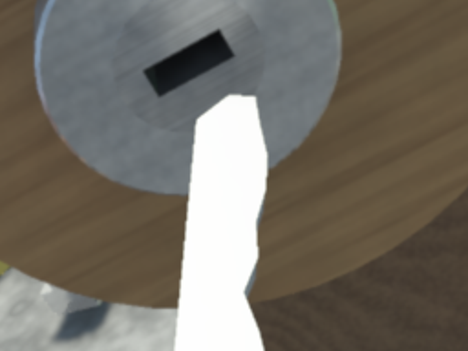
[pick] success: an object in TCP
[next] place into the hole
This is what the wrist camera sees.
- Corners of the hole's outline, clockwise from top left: (141, 70), (219, 27), (235, 56), (158, 97)
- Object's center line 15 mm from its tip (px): (230, 247)
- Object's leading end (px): (241, 107)
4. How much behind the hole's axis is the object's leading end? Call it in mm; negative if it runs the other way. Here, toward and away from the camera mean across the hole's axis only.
1.1
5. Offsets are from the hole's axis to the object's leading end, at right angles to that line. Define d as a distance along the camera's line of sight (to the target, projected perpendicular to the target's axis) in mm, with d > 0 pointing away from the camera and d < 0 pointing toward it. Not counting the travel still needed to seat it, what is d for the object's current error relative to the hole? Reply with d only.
1.1
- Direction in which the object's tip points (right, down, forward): [0.10, -0.81, 0.58]
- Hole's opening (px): (188, 63)
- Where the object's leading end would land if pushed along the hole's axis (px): (231, 65)
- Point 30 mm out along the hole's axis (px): (224, 257)
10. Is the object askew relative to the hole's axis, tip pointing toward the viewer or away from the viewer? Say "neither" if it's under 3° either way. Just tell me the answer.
Toward
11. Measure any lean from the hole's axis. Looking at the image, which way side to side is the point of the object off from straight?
Right
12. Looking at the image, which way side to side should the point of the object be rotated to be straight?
Left
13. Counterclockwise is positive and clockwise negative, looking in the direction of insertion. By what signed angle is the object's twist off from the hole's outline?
-30°
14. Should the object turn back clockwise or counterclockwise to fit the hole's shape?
counterclockwise
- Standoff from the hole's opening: 7.4 mm
